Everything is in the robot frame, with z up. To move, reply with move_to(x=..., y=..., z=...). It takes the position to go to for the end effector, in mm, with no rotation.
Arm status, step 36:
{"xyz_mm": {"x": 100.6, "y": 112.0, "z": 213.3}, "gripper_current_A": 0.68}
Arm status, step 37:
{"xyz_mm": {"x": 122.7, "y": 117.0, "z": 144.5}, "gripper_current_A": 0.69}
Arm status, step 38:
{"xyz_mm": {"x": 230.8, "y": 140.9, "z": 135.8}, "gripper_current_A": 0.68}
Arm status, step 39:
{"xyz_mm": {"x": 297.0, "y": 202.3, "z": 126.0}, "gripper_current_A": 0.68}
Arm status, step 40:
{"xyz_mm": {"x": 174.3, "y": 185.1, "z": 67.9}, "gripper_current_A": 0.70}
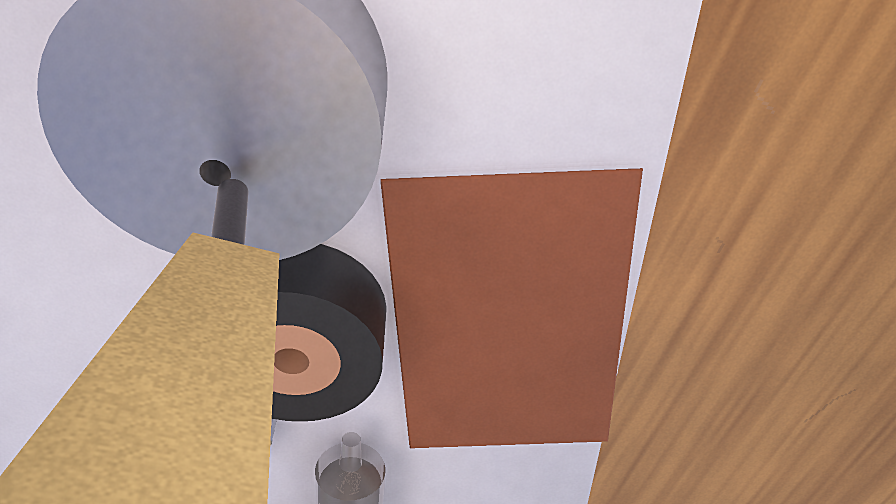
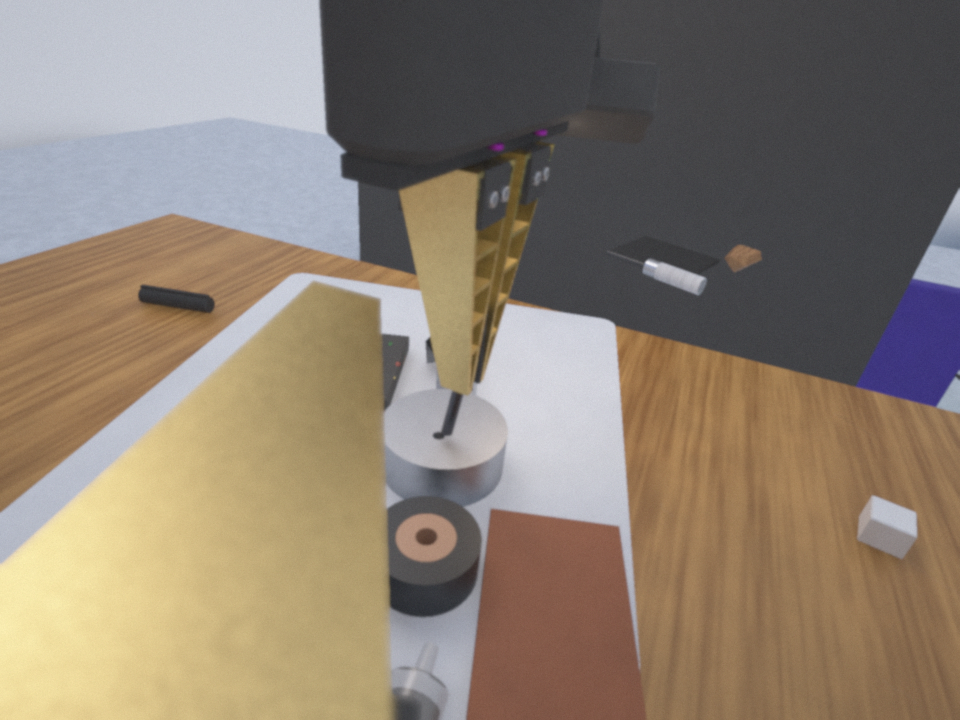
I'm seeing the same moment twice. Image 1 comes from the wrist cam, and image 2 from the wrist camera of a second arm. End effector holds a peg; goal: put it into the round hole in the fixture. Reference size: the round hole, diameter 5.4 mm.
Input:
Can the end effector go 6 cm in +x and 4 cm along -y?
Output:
move_to(x=234.3, y=145.1, z=67.9)
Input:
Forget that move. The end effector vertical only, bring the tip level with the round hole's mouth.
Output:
move_to(x=174.3, y=185.1, z=64.7)
